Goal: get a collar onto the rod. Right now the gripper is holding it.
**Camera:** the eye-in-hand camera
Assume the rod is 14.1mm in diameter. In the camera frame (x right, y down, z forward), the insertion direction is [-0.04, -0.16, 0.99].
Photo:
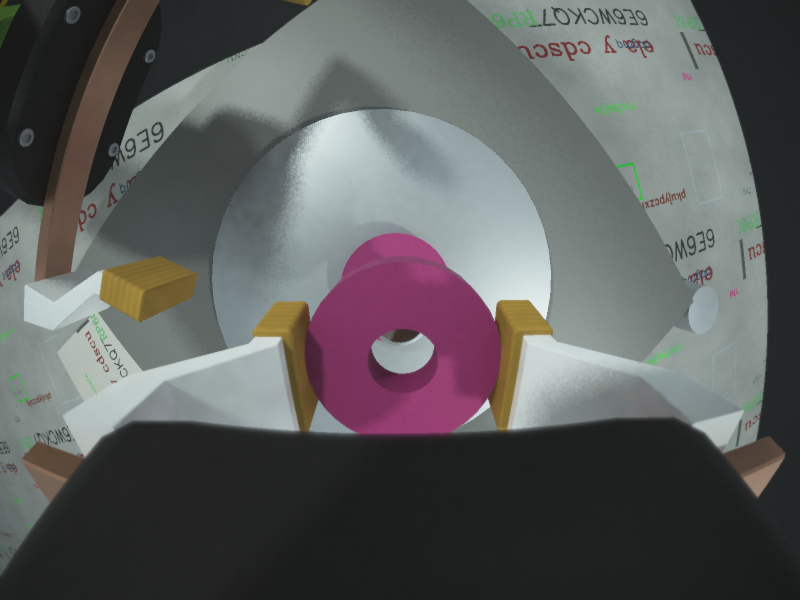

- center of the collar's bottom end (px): (402, 345)
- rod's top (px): (400, 318)
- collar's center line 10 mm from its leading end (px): (402, 362)
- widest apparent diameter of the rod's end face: 50 px
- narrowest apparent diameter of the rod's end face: 49 px
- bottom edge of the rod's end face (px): (400, 342)
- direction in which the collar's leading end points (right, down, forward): [-0.01, -0.24, 0.97]

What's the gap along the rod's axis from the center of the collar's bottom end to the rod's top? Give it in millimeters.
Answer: Can't tell exactly from nearly end-on: probably 0 to 8 mm. A side view would help.
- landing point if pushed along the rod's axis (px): (402, 342)
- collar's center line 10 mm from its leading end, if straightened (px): (404, 358)

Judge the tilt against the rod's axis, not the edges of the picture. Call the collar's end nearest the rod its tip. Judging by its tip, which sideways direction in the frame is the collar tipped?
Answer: Right

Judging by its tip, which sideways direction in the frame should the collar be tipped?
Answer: Left

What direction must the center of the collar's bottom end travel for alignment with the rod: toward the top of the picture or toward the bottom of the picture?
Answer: up

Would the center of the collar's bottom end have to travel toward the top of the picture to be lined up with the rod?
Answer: yes

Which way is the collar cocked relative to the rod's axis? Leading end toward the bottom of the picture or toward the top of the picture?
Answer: up
